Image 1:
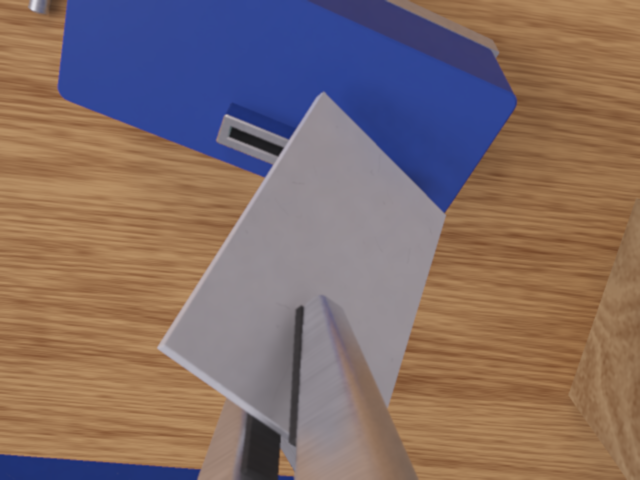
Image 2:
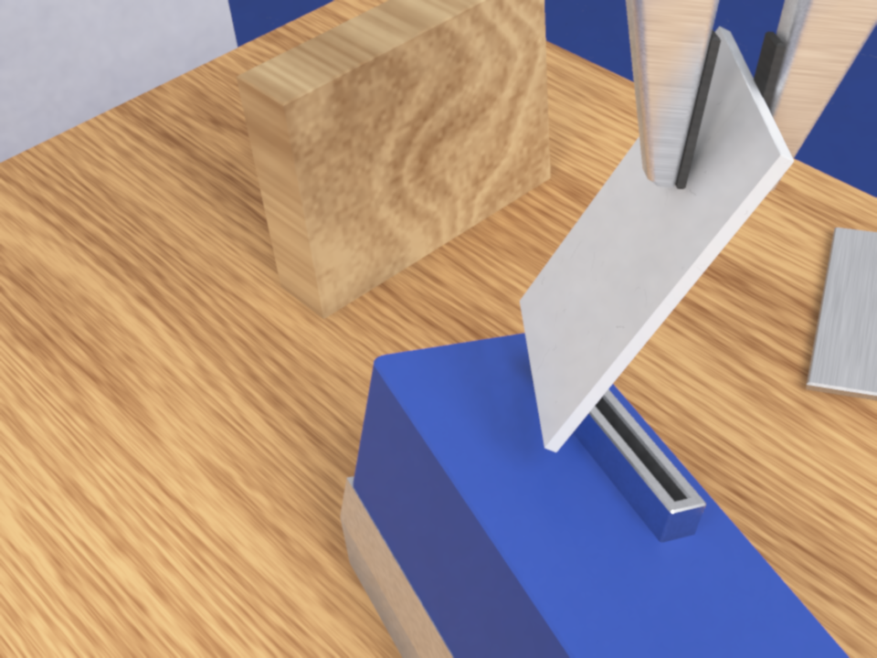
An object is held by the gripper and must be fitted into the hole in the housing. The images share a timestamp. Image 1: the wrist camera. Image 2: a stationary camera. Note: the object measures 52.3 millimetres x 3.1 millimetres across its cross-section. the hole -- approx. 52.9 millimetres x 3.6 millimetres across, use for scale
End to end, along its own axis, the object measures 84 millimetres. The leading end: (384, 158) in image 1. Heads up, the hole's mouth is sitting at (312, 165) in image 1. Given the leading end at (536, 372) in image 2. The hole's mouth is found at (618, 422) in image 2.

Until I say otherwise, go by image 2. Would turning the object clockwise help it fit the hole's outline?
No.
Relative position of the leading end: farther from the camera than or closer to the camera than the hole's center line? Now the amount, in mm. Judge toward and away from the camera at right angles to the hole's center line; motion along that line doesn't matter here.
Farther, 5.1 mm
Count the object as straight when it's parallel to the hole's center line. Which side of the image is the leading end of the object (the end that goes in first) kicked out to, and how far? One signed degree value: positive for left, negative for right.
19.3°
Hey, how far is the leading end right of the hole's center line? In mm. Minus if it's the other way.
-21.3
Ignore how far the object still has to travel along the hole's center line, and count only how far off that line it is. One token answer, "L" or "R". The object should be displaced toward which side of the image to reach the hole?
R
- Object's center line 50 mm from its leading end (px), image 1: (326, 290)
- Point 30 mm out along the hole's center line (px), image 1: (302, 222)
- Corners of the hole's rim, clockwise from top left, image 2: (555, 355), (567, 353), (688, 496), (675, 500)
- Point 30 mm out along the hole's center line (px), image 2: (650, 316)
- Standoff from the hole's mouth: 3.6 mm
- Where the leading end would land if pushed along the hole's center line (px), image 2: (533, 384)
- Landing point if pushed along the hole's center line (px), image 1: (384, 152)
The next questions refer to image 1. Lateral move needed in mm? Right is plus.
-21.0 mm
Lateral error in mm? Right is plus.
21.0 mm
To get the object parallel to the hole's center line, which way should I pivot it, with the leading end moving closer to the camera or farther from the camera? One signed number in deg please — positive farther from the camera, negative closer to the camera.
+12.6
